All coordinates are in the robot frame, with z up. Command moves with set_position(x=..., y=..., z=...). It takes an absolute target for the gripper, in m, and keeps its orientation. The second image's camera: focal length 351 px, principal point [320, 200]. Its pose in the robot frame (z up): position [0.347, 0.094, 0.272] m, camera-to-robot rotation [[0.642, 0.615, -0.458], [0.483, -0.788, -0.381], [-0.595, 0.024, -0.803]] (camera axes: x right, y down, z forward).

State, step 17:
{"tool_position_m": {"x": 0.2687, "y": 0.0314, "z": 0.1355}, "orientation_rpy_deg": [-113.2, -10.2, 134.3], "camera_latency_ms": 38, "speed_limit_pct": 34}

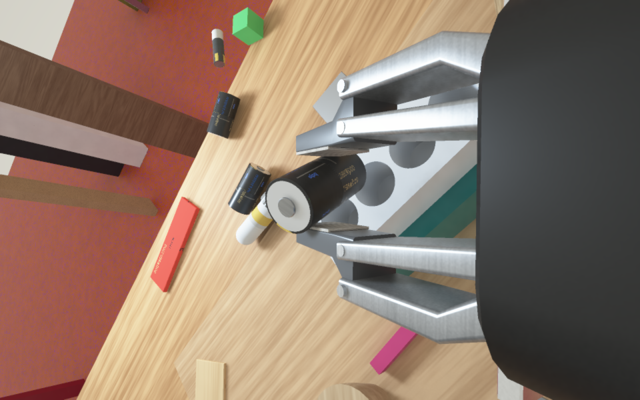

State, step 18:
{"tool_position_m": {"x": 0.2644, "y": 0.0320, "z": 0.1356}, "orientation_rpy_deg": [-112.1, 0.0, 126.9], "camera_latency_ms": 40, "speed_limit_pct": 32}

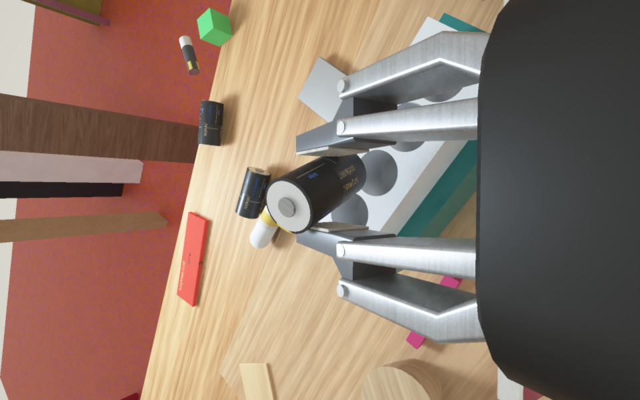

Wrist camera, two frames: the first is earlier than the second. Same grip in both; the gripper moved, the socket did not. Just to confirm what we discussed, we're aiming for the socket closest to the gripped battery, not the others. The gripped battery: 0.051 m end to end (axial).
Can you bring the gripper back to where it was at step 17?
set_position(x=0.2687, y=0.0314, z=0.1355)
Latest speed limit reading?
32%
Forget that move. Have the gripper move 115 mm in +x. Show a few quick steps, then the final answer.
Now at {"x": 0.2644, "y": 0.0320, "z": 0.1356}
Move by {"x": 0.1150, "y": 0.0000, "z": 0.0000}
x: 0.2644 + 0.1150 = 0.3794
y: 0.0320 + 0.0000 = 0.0320
z: 0.1356 + 0.0000 = 0.1356
=> set_position(x=0.3794, y=0.0320, z=0.1356)
